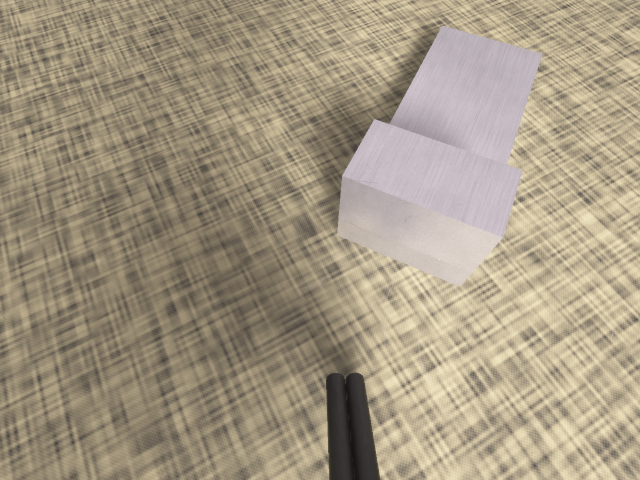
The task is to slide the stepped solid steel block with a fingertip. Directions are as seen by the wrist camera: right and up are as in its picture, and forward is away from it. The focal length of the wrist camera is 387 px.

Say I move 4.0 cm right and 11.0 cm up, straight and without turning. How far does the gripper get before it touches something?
About 6.1 cm
